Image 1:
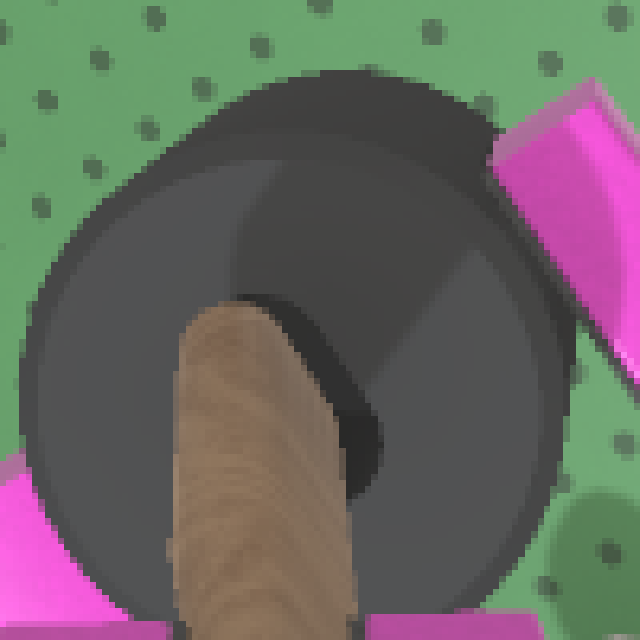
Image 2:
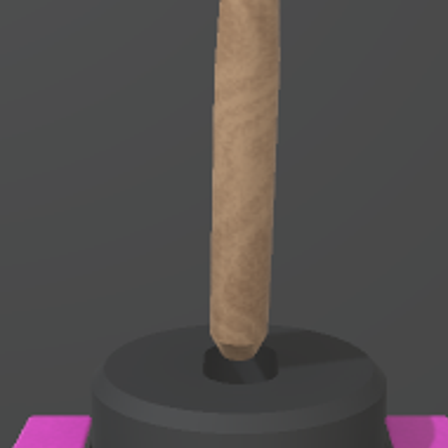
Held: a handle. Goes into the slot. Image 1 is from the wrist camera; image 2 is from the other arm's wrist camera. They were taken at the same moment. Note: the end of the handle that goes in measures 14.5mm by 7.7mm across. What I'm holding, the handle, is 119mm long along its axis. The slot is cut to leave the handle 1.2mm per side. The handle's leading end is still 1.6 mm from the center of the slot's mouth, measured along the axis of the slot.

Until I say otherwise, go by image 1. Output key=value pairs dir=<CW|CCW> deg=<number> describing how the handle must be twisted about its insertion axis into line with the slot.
dir=CCW deg=3.8
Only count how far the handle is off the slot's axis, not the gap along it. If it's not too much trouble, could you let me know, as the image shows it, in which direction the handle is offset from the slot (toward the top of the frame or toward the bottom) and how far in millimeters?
Toward the top of the frame, 2.3 mm
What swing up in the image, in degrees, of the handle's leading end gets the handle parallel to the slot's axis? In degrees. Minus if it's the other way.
-8.7
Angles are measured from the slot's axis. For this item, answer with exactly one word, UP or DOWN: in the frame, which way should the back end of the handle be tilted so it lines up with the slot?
UP
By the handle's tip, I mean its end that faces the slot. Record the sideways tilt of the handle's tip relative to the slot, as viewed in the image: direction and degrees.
Left, 7.7°
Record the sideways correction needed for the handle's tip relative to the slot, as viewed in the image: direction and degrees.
Right, 7.7°
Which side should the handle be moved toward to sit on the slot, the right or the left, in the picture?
right
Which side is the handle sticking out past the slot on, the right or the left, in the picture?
left
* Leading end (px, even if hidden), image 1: (258, 375)
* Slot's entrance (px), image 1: (285, 403)
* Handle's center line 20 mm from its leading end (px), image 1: (262, 480)
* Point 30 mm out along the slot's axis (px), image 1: (230, 500)
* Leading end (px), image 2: (239, 344)
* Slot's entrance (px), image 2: (240, 362)
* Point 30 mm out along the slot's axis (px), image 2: (240, 142)
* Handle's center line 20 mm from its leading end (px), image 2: (243, 210)
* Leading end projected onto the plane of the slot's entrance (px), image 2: (239, 355)
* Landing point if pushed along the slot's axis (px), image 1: (261, 371)
